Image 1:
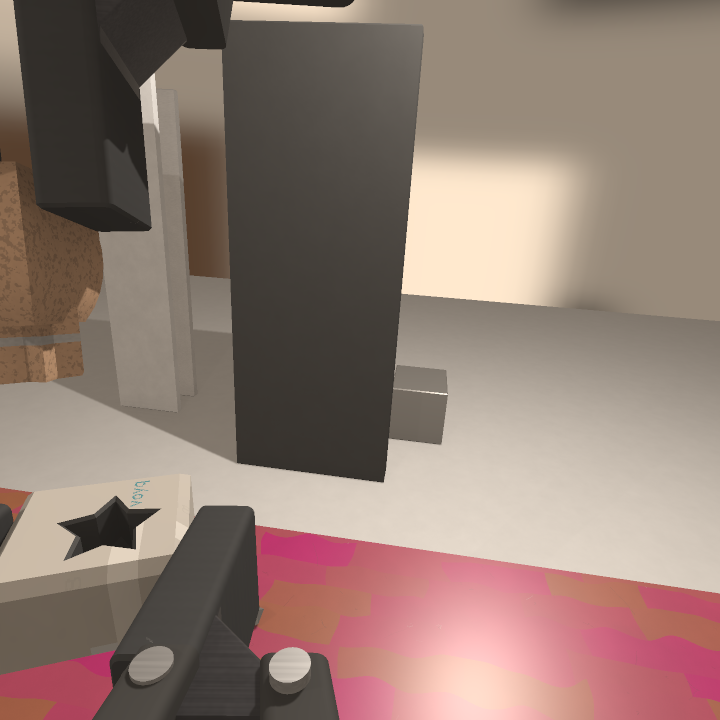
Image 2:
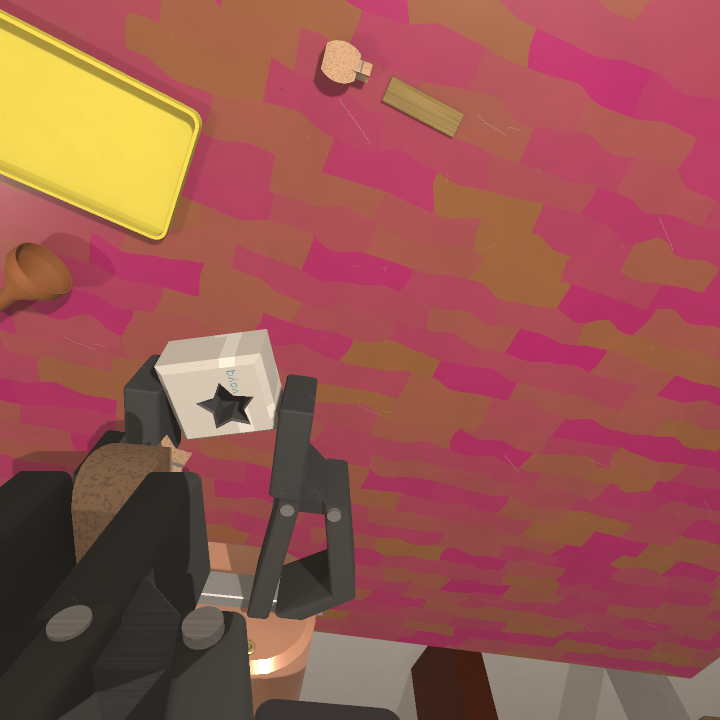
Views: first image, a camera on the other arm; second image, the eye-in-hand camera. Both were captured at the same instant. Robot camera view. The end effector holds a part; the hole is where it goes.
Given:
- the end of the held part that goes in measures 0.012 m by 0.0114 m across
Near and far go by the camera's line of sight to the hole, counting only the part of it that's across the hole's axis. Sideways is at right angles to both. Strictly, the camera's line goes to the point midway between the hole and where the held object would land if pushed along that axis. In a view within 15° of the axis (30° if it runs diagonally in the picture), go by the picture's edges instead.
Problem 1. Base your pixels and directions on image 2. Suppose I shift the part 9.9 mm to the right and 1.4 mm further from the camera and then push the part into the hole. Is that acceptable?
No. Tilt the part's tail end 7.9 degrees to the right and 12.4 degrees further from the camera, pivoting on its tip. Twist it 12.9 degrees anticlockwise, as seen from its tail end. Then make that move, and push it straight in.
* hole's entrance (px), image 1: (107, 525)
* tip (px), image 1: (40, 378)
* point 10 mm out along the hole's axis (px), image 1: (99, 477)
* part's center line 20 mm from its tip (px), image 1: (26, 254)
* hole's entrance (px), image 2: (227, 407)
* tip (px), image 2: (167, 457)
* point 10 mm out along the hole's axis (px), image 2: (220, 430)
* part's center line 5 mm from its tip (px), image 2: (159, 468)
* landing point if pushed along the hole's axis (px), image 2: (194, 393)
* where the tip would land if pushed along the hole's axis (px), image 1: (67, 509)
